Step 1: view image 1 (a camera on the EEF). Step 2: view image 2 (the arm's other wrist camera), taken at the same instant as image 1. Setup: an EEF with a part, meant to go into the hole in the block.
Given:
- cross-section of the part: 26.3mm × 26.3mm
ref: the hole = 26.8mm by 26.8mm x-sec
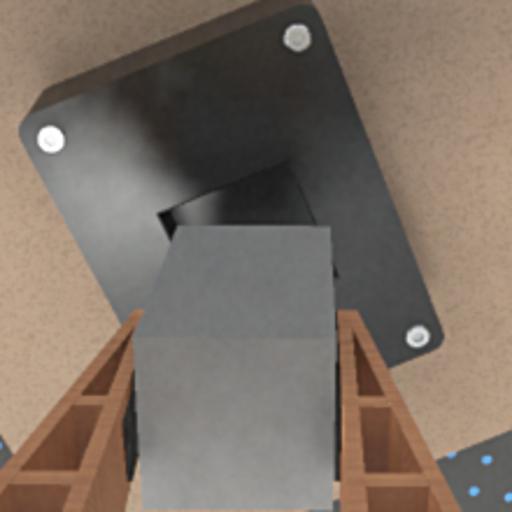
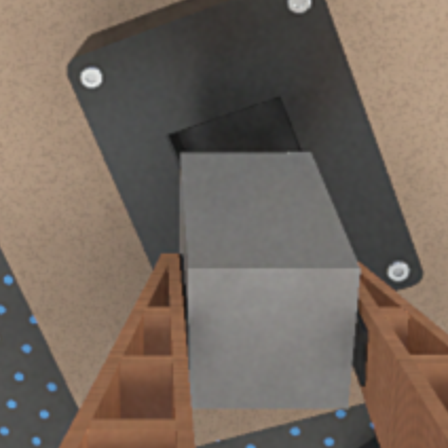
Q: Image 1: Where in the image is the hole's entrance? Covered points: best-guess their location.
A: (250, 246)

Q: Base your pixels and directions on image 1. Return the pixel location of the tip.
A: (254, 295)

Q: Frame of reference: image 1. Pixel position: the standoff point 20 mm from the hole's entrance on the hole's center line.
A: (254, 292)

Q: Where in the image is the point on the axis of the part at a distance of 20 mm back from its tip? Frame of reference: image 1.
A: (247, 348)

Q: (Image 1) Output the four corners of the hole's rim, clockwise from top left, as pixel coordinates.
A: (159, 215), (287, 162), (336, 277), (215, 326)

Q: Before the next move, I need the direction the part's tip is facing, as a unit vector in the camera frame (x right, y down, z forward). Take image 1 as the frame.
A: [-0.01, -0.30, 0.95]

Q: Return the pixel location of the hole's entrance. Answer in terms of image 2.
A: (243, 169)

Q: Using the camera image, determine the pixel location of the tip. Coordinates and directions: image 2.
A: (243, 210)

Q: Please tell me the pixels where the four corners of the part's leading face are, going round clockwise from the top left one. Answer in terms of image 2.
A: (180, 152), (310, 152), (303, 266), (179, 266)

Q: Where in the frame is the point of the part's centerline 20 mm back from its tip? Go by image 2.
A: (254, 264)

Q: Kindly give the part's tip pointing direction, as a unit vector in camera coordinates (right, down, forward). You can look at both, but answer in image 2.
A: [0.00, -0.31, 0.95]

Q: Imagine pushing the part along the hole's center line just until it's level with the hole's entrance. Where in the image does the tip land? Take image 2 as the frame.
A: (243, 169)

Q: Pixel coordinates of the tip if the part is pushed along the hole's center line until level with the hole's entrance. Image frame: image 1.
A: (250, 246)

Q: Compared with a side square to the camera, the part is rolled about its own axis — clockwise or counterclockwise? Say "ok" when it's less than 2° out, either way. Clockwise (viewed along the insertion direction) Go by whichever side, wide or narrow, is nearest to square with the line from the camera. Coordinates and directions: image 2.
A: clockwise

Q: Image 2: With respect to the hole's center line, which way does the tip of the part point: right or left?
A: left

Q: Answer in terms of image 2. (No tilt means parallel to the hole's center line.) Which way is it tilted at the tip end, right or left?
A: left

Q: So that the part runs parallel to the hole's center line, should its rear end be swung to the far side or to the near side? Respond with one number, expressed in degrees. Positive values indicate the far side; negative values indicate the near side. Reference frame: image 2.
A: -2

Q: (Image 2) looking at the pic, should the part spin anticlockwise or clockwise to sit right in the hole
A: anticlockwise

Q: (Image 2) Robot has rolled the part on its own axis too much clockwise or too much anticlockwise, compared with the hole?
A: clockwise
